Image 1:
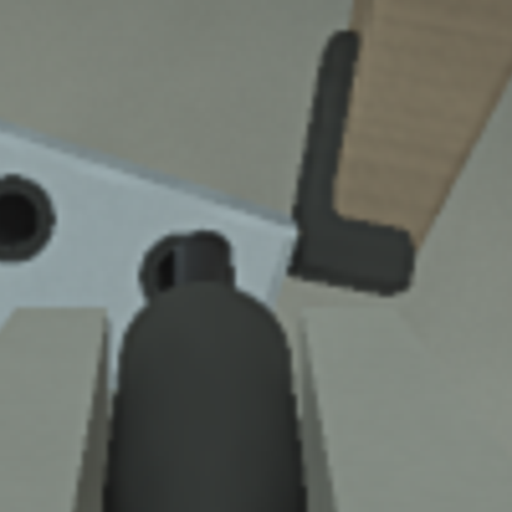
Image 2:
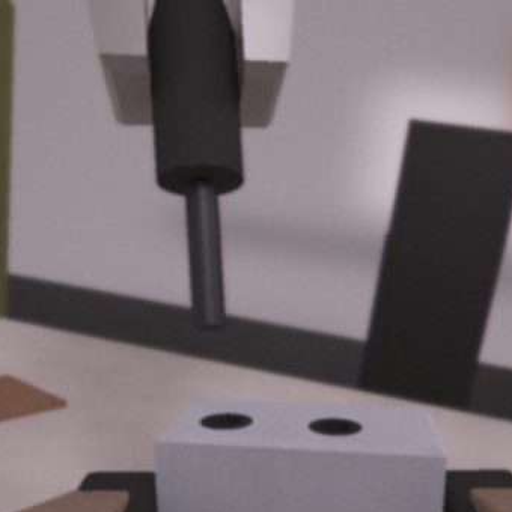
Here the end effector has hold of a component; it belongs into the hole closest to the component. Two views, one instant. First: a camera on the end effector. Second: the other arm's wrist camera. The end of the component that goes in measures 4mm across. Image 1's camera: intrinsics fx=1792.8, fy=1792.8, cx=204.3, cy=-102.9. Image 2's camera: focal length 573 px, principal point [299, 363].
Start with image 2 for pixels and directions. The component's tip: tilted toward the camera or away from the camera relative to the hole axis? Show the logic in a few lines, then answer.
If it were straight, the component would be seen about 80° from end-on
It's seen about 97° from end-on
Its rear end leans 97 - 80 = 17° away from the camera, so its tip points toward the camera
=> Toward
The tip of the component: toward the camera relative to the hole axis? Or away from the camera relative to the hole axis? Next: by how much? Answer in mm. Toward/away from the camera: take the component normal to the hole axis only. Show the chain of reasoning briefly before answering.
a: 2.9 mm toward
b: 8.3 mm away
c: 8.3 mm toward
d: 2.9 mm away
Tip at [209, 331], hole at [226, 421]
Gap along the axis ≈ 12.1 mm
Pushed straight in, it lands at [212, 429]
Its miss has a component of 7.5 px toward the camera
Scale that way ≈ 2.59 px/mm
Offset = 7.5 / 2.59 = 2.9 mm
=> a
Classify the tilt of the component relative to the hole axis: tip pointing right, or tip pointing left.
Right
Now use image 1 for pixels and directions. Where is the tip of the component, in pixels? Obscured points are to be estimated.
[204, 253]
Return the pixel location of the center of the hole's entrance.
[183, 276]
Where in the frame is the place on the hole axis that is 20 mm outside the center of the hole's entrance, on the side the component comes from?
[171, 306]
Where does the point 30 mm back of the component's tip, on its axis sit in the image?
[204, 461]
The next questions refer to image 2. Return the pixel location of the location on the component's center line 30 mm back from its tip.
[194, 84]
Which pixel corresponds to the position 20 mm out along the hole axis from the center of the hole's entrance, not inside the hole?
[223, 262]
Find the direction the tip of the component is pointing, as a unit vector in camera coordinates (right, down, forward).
[0.07, 1.00, -0.06]
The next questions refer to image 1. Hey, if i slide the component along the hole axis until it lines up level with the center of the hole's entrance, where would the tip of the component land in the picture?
[209, 240]
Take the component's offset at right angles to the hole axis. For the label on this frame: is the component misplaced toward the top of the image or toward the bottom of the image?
Top
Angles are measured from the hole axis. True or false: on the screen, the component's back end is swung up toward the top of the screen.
False
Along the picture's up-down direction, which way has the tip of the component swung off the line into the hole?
Upward
